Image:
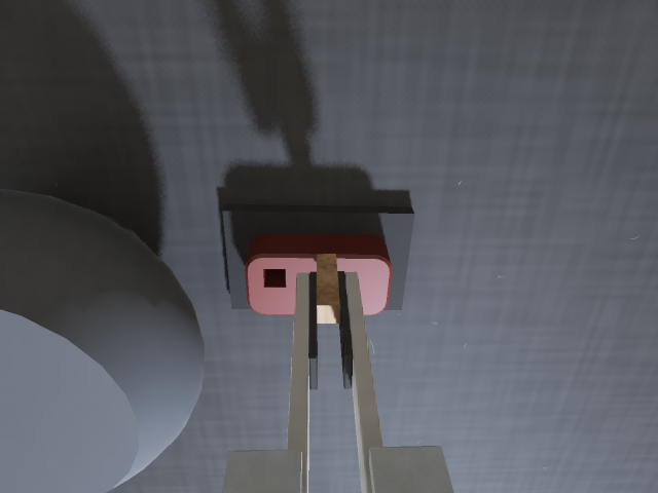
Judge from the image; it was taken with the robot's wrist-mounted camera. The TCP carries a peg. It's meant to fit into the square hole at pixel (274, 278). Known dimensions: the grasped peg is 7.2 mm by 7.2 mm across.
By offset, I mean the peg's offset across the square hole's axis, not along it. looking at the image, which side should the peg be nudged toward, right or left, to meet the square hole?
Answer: left

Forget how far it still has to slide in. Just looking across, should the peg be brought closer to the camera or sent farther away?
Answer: farther away

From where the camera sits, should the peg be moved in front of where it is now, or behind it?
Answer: behind
